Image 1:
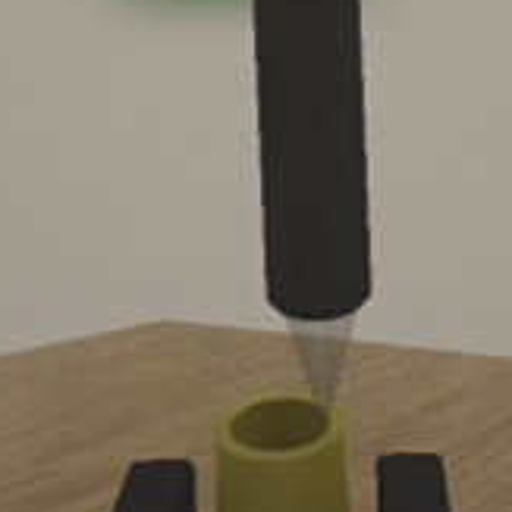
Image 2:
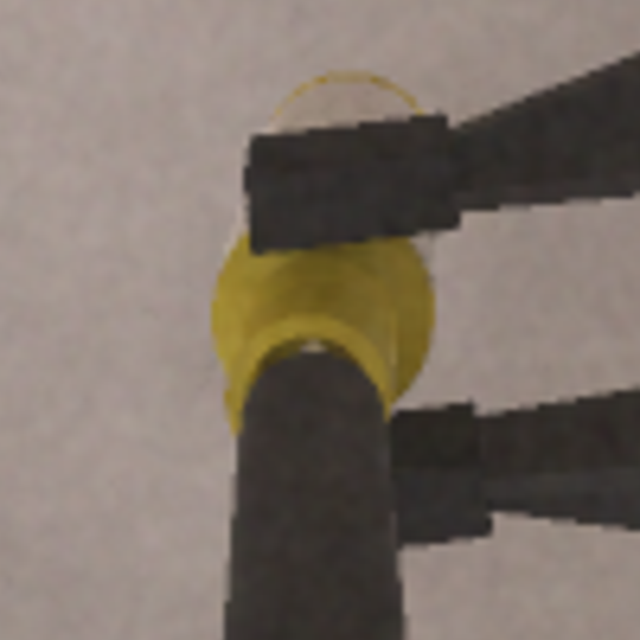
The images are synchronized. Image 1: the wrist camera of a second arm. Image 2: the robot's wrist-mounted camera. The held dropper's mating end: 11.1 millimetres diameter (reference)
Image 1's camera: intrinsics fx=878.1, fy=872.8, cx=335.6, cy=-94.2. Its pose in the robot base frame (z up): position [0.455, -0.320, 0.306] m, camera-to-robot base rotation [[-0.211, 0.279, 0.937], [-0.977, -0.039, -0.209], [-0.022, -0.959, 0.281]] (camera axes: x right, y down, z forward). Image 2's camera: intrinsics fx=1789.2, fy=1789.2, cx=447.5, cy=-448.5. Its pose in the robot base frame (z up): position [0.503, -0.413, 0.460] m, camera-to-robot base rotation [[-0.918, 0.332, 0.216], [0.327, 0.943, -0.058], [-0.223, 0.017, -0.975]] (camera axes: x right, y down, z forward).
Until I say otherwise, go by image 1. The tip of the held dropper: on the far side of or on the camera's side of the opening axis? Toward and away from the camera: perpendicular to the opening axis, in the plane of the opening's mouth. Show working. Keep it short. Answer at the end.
Image 1: leading end at (323, 409), opening at (280, 423)
Image 2: leading end at (312, 351), opening at (308, 399)
Let g be the gap along the axis, d the offset away from image 1's camera, and s the offset to the right in image 1
s ≈ 6.1 mm
In image 1 it looks 1.2 mm out along the axis: 0.89 g + 0.45 d - 0.01 s = 1.2
In image 2 it looks -0.5 mm across the axis (right is positive): -0.94 d - 0.34 s = -0.5
Solving: g = 2.3 mm, d = -1.7 mm
=> Camera's side
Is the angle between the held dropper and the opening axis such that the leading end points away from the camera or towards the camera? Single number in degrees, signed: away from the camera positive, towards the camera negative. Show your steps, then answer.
If it were straight, the held dropper would be seen about 64° from end-on
It's seen about 59° from end-on
Its tail end leans 64 - 59 = 5° towards the camera, so its leading end points away from the camera
=> 5
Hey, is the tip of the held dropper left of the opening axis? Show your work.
Leading end at (323, 409), opening at (280, 423)
Gap along the axis ≈ 2.3 mm
Pushed straight in, it lands at (324, 426)
Its miss has a component of 44.2 px right
Scale that way ≈ 7.21 px/mm
Offset = 44.2 / 7.21 = 6.1 mm
=> No
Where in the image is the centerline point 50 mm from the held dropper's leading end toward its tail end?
(308, 51)
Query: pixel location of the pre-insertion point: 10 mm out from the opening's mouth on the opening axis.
(277, 350)
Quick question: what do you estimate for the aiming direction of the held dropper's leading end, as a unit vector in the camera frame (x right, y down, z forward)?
[0.04, 1.00, 0.02]
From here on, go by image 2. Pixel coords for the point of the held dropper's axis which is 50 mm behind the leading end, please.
(314, 623)
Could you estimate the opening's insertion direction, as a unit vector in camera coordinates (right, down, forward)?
[0.00, 0.00, 1.00]
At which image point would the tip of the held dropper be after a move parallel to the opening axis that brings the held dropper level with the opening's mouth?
(313, 342)
